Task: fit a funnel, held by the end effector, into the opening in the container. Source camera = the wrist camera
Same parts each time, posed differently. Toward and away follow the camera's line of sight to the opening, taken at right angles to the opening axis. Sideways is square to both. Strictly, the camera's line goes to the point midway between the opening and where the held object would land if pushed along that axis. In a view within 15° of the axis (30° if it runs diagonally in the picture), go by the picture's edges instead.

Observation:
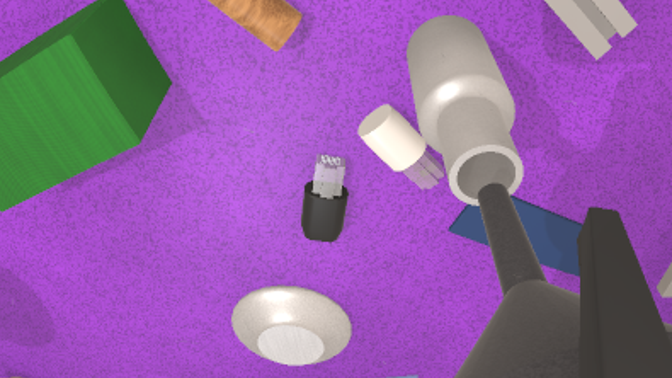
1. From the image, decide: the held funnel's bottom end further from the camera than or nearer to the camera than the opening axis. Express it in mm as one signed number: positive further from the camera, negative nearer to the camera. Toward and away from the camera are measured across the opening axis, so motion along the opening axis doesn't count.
0.0
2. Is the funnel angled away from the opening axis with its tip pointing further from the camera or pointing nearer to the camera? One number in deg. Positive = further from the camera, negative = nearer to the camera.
0
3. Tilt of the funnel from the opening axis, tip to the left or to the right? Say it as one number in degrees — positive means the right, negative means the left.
0
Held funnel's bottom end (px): [492, 195]
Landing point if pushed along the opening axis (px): [486, 176]

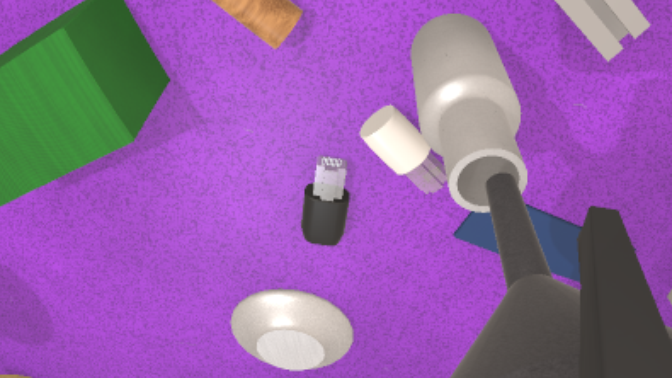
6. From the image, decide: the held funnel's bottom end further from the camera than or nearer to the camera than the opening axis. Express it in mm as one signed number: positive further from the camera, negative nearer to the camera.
1.3
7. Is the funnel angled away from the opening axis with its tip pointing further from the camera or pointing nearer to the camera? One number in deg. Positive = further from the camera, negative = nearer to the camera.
-2
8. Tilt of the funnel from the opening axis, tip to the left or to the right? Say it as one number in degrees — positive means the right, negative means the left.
1
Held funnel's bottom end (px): [501, 184]
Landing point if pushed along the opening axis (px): [500, 182]

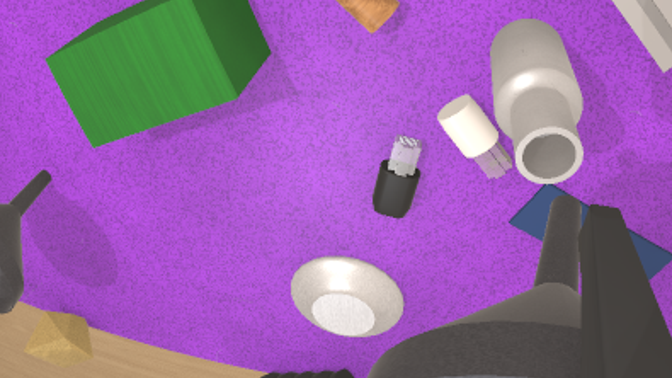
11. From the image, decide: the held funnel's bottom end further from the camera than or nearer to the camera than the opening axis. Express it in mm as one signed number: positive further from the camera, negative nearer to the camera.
0.5
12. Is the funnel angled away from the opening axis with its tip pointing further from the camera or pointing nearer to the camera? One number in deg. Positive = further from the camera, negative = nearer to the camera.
5
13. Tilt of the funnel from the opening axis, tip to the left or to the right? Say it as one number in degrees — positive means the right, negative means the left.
11
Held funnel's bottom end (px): [566, 207]
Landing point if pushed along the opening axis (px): [554, 156]

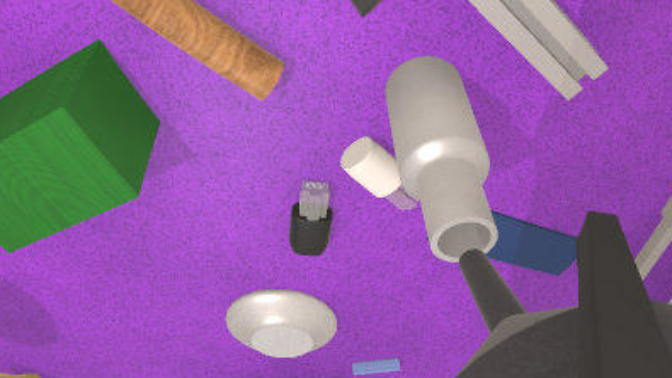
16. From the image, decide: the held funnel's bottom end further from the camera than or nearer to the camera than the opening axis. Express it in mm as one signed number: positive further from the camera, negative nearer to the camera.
-6.0
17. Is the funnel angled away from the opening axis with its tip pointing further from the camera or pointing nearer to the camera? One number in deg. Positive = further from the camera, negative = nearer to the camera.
22
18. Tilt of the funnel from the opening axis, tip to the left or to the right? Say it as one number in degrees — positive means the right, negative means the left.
-7
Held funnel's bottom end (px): [473, 261]
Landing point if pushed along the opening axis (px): [462, 227]

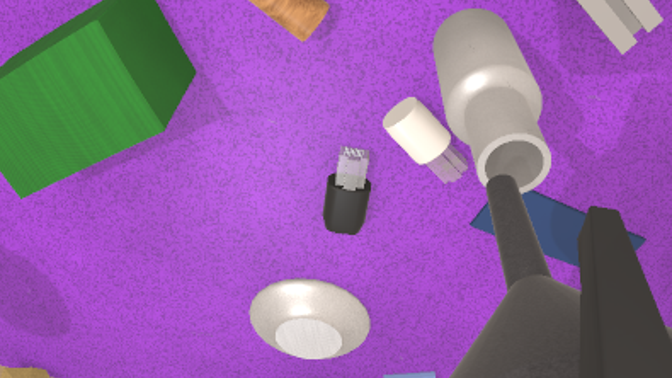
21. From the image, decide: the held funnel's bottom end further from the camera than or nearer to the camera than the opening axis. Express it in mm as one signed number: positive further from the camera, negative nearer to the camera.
-1.3
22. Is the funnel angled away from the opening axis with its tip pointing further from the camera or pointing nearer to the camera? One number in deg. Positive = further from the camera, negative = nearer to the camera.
-2
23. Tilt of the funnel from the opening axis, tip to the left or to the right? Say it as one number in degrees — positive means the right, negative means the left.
1
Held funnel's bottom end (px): [501, 186]
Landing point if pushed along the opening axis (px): [495, 167]

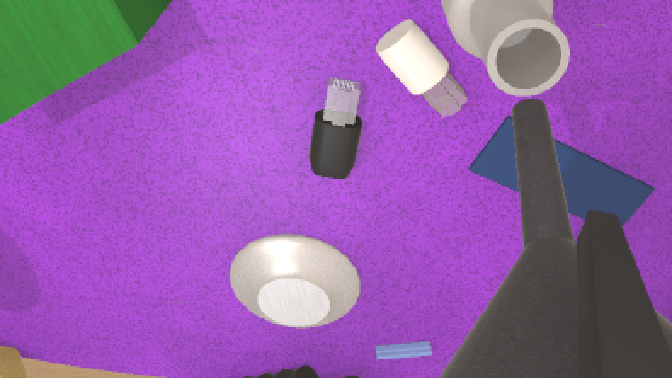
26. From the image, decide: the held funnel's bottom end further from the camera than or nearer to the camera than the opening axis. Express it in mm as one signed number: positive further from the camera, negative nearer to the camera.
6.7
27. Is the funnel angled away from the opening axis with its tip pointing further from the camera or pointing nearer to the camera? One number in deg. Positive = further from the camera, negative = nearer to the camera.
-15
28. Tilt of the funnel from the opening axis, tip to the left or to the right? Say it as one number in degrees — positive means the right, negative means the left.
15
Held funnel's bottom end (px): [529, 109]
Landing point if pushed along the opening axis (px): [520, 91]

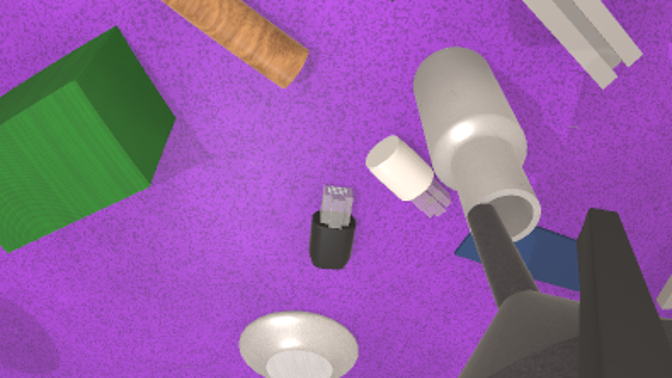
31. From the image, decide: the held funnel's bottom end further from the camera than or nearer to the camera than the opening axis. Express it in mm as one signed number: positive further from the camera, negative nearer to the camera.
-6.4
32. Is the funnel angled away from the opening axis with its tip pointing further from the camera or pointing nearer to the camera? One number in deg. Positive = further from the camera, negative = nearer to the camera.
5
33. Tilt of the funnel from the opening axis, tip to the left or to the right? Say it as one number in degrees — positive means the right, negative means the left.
-2
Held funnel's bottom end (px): [482, 215]
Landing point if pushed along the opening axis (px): [479, 208]

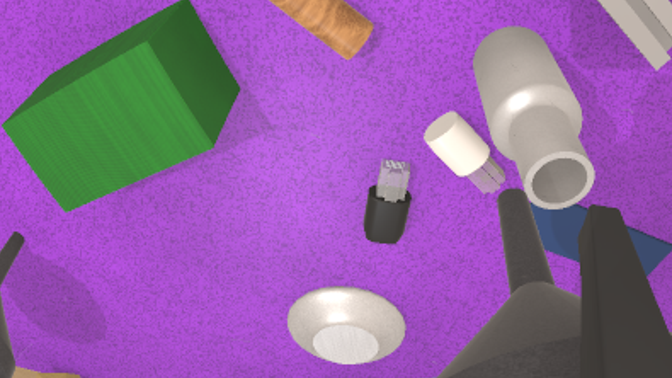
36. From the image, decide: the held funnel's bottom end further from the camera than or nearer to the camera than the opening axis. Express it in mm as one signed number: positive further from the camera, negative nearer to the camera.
-7.6
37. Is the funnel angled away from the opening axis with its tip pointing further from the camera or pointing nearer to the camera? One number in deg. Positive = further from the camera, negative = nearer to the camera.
2
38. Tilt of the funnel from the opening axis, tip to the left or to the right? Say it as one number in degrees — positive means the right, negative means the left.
2
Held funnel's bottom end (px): [512, 200]
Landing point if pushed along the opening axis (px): [505, 177]
